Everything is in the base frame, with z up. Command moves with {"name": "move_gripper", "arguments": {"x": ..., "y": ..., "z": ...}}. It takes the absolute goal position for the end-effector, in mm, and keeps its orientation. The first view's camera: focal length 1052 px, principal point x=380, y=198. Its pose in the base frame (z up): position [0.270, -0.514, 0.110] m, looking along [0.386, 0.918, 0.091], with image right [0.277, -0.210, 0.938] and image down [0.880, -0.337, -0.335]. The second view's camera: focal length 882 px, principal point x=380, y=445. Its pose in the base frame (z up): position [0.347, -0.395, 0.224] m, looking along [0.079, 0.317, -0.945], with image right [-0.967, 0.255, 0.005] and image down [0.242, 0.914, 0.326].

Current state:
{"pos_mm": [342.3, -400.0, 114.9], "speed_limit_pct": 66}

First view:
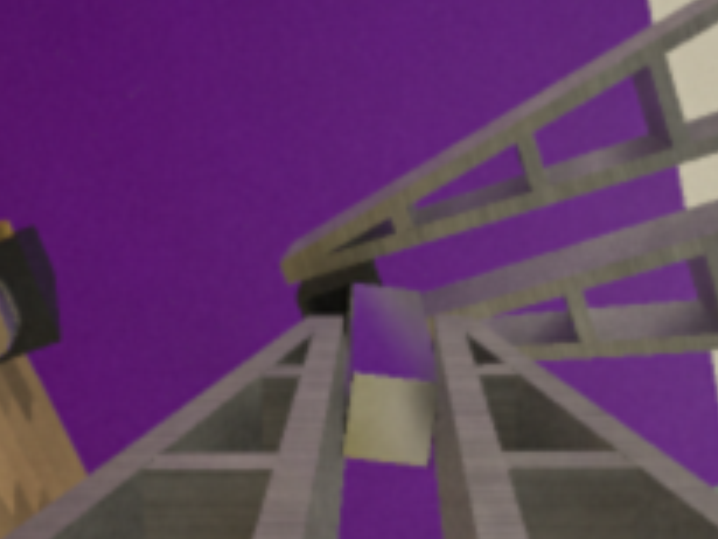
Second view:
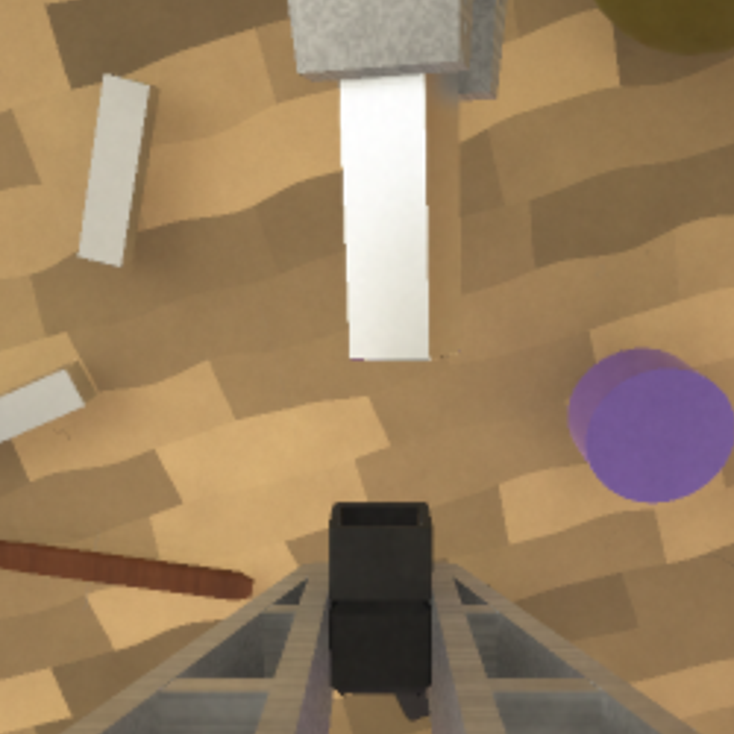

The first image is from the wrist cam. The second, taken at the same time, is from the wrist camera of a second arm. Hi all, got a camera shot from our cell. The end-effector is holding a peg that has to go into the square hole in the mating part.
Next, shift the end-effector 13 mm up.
{"name": "move_gripper", "arguments": {"x": 342.3, "y": -400.0, "z": 127.9}}
